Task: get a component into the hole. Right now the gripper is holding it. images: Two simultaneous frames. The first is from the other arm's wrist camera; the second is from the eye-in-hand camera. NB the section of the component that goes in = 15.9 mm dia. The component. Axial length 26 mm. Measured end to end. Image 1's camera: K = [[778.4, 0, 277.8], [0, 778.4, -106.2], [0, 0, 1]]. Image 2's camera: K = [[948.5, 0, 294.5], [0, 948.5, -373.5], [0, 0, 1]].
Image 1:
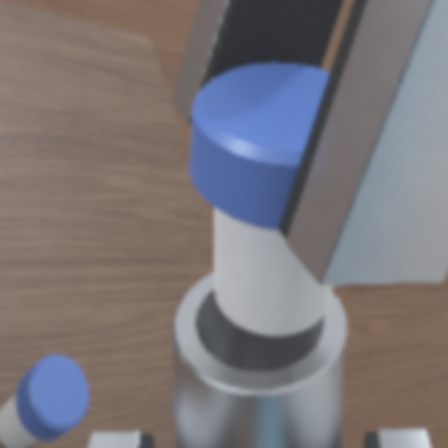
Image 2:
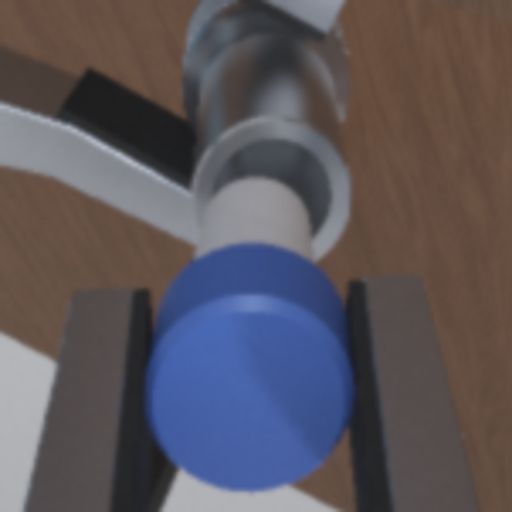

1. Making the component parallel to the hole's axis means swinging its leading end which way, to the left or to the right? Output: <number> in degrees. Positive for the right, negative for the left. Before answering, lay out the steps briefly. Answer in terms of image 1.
Leading end at (272, 289)
20 mm back along its center line: (284, 147)
If it were straight, that would be at (273, 145)
The difference has a component of 11.2 px to the right
At about 8.42 px/mm, that's 11.2 / 8.42 = 1.3 mm
Its back end leans asin(1.3 / 20) = 4° that way, so its leading end points to the left
Final answer: +4

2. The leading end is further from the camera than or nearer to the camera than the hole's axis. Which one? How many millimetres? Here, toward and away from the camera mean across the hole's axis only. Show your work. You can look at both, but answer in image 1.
Image 1: leading end at (272, 289), hole at (259, 318)
Image 2: leading end at (255, 229), hole at (272, 197)
Let g be the gap along the axis, d the offset away from image 1's camera, and s the offset to the right in image 1
s ≈ 1.5 mm
In image 1 it looks 3.2 mm out along the axis: 0.74 g + 0.67 d - 0.01 s = 3.2
In image 2 it looks -2.4 mm across the axis (right is positive): 0.86 d - 0.5 s = -2.4
Solving: g = 6.1 mm, d = -1.9 mm
Final answer: Nearer, 1.9 mm

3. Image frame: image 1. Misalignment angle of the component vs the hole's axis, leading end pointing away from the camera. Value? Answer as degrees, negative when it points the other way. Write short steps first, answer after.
If it were straight, the component would be seen about 50° from end-on
It's seen about 49° from end-on
Its back end leans 50 - 49 = 1° nearer to the camera, so its leading end points further from the camera
Final answer: +1

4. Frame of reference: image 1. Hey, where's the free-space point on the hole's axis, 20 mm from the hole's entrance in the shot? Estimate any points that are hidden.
(260, 181)

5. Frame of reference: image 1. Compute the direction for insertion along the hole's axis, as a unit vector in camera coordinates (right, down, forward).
[-0.01, 0.97, 0.23]

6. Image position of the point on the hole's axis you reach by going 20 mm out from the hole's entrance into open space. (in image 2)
(277, 302)

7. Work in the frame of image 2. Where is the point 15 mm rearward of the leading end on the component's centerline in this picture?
(252, 320)

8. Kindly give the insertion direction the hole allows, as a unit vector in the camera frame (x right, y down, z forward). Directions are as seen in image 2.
[-0.05, -0.01, 1.00]

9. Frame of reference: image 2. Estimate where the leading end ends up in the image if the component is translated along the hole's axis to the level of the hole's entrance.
(255, 202)

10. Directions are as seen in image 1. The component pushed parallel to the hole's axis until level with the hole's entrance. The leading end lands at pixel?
(271, 330)

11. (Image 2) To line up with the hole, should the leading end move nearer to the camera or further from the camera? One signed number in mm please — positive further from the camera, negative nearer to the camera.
-0.4
